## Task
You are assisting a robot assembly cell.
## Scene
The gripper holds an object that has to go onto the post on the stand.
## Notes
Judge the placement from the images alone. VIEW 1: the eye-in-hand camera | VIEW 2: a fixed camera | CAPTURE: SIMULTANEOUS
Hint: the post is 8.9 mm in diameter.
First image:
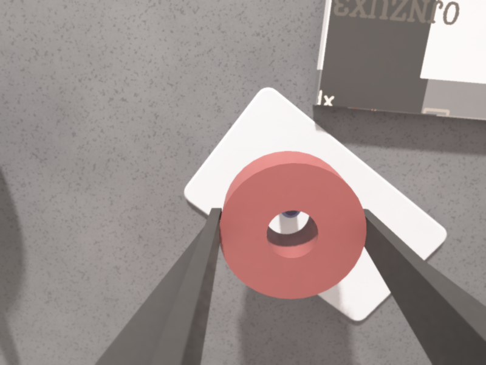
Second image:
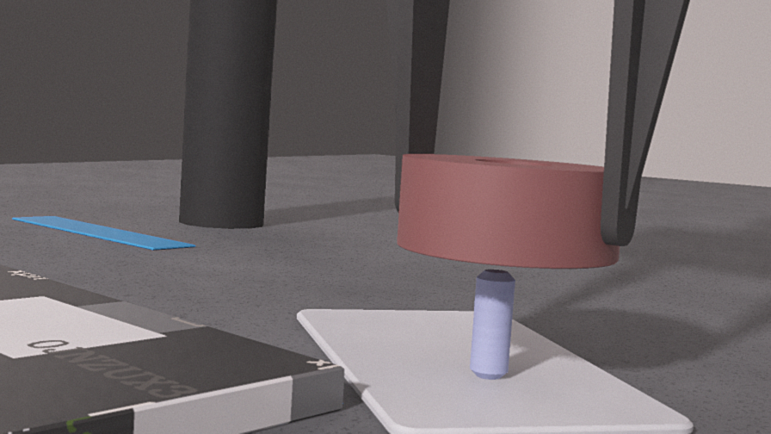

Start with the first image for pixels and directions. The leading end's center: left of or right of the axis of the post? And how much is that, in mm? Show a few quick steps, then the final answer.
Leading end at (286, 213), post at (291, 209)
Gap along the axis ≈ 4.9 mm
Pushed straight on, it lands at (285, 209)
Its miss has a component of 5.2 px left
Scale that way ≈ 2.48 px/mm
Offset = 5.2 / 2.48 = 2.1 mm
So: 2.1 mm left
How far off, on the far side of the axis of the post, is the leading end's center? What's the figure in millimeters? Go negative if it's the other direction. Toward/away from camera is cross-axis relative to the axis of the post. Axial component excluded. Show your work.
The first image: leading end at (286, 213), post at (291, 209)
The second image: leading end at (506, 251), post at (496, 271)
Let g be the gap along the axis, d the offset away from the first image's camera, and s the offset to the right in the first image
s ≈ -2.1 mm
In the first image it looks 1.1 mm out along the axis: 0.36 g + 0.93 d + 0.02 s = 1.1
In the second image it looks 4.7 mm out along the axis: 0.99 g + 0.14 d + 0.03 s = 4.7
Solving: g = 4.9 mm, d = -0.7 mm
So: -0.7
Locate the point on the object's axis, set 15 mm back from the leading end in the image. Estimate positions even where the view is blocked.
(290, 228)
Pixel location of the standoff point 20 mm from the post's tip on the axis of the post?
(297, 228)
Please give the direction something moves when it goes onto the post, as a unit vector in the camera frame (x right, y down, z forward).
[0.02, -0.28, 0.96]
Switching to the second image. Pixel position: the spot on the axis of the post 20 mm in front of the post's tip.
(503, 184)
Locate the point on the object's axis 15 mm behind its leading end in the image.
(511, 185)
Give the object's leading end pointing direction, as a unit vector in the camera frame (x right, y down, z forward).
[-0.06, 0.99, 0.10]
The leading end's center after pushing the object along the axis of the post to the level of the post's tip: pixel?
(504, 272)
